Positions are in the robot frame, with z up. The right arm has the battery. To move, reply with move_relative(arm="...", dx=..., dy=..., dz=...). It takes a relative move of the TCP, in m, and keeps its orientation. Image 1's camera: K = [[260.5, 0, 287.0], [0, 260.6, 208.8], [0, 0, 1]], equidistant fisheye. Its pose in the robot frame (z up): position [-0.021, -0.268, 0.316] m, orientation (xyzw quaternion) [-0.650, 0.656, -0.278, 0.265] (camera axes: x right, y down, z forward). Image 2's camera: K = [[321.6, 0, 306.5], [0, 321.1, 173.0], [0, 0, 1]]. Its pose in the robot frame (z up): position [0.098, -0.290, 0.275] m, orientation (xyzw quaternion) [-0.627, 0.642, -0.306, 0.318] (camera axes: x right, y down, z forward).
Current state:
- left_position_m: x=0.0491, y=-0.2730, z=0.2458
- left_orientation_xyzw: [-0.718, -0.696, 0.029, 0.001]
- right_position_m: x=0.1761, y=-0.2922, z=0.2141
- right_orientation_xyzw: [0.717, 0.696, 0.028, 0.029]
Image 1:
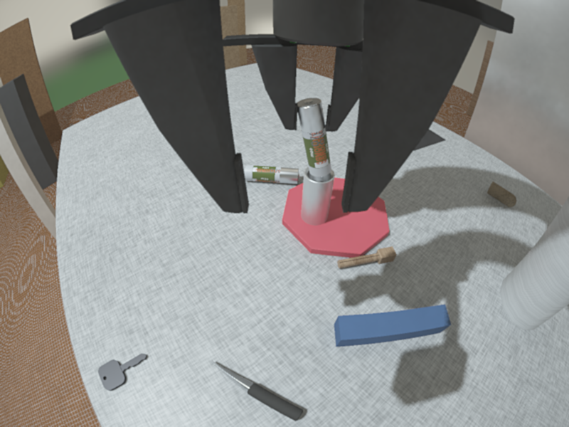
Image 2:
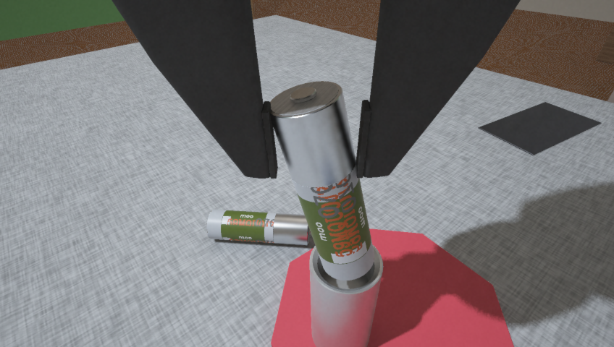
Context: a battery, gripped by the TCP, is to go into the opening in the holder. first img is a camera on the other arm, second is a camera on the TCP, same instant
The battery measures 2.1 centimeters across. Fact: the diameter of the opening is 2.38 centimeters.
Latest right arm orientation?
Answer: [0.717, 0.696, 0.028, 0.029]
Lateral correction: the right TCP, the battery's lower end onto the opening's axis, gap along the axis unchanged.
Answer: move_relative(arm="right", dx=0.0027, dy=0.0002, dz=0.0000)
